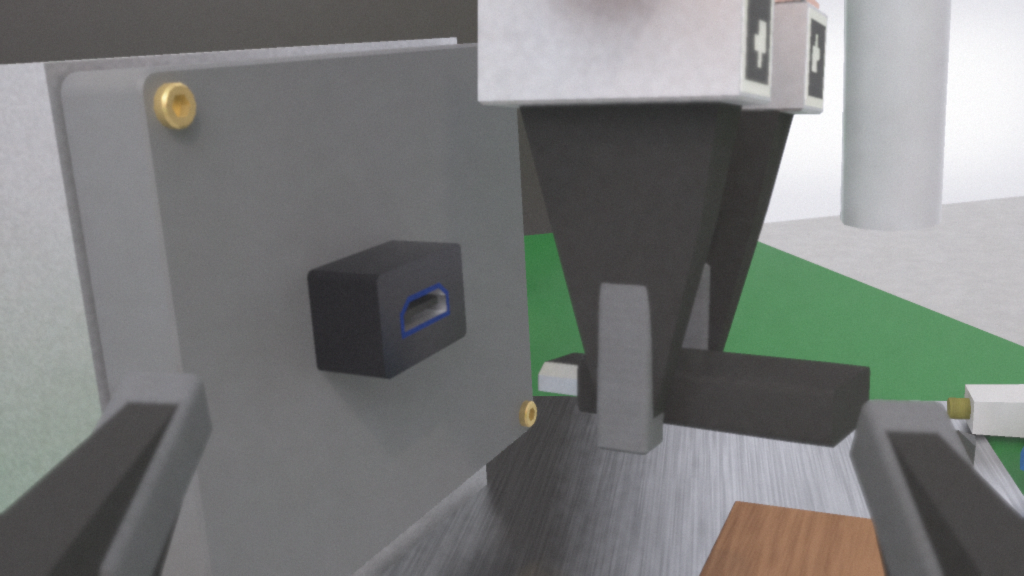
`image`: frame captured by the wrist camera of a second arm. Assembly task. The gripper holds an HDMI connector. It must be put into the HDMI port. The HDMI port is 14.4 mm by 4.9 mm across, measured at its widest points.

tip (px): (558, 369)
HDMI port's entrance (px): (425, 308)
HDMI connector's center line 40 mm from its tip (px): (788, 397)
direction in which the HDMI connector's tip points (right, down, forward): [-0.84, -0.06, 0.55]
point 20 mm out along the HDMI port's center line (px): (524, 316)
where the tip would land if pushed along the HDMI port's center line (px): (429, 355)
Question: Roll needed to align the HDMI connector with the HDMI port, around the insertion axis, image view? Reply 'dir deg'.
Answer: ccw 7
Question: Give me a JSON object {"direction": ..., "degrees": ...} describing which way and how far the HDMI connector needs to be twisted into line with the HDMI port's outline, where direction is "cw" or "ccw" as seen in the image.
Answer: {"direction": "ccw", "degrees": 7}
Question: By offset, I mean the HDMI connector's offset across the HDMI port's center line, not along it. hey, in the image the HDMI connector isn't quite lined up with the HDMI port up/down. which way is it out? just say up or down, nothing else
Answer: down
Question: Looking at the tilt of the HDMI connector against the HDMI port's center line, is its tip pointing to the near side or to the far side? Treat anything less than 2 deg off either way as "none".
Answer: far side
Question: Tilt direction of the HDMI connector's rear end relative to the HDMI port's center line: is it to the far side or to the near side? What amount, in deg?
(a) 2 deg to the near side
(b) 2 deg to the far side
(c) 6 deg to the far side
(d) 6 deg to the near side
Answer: d
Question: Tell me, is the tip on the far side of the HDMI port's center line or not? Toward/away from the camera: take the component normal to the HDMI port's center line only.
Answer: yes
